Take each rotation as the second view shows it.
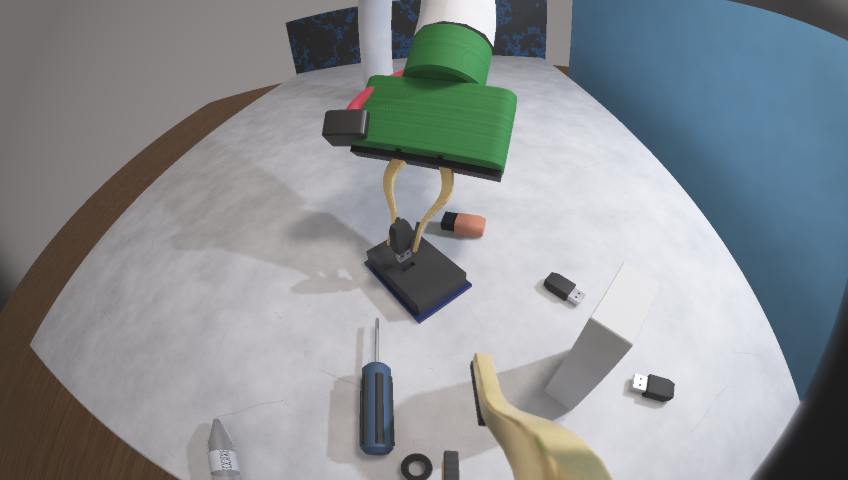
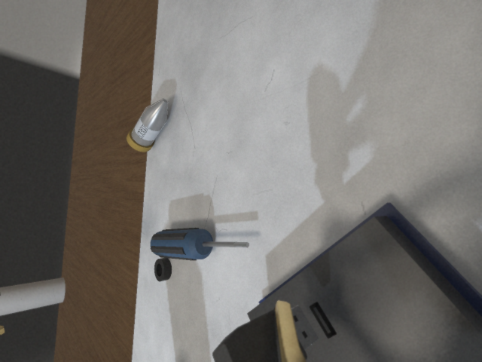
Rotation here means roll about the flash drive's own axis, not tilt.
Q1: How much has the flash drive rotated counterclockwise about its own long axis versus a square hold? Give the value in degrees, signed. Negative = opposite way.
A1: -30.7
